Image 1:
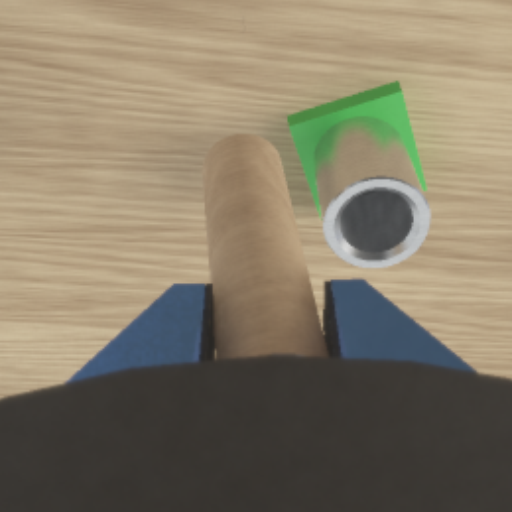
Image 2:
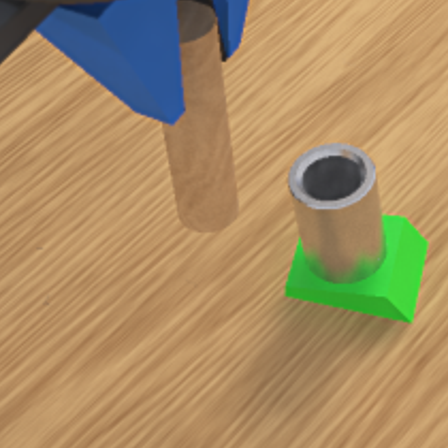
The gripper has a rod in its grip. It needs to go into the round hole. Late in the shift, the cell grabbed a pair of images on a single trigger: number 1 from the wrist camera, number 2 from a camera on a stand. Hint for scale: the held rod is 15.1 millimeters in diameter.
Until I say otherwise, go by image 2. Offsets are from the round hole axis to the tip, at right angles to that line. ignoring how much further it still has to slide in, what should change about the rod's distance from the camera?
make it farther
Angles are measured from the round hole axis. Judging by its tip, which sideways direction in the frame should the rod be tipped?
Right
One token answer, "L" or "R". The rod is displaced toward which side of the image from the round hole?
L
